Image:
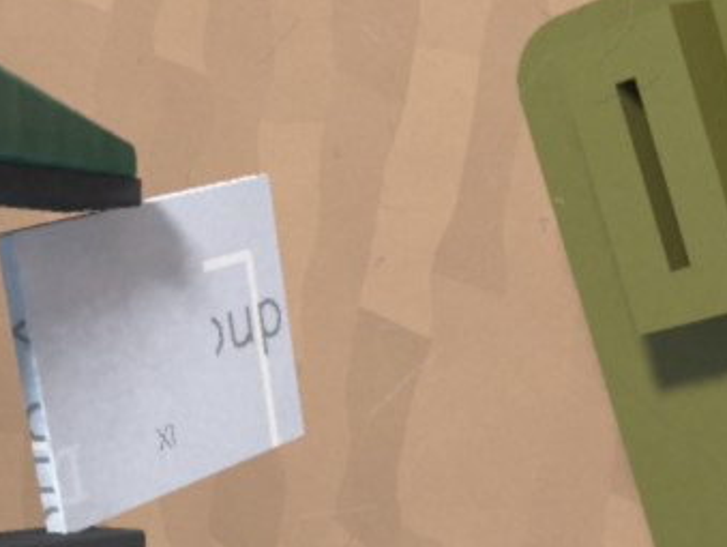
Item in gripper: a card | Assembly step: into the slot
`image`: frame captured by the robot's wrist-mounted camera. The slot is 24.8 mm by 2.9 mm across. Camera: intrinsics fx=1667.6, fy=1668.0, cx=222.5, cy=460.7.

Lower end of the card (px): (278, 306)
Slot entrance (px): (653, 175)
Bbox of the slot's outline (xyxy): [614, 76, 691, 272]
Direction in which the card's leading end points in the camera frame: [0.63, -0.26, 0.73]
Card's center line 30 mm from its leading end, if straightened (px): (47, 382)
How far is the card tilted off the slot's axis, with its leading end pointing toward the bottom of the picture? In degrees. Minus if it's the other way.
0
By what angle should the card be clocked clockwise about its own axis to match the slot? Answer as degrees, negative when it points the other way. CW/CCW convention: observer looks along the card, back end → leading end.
-12
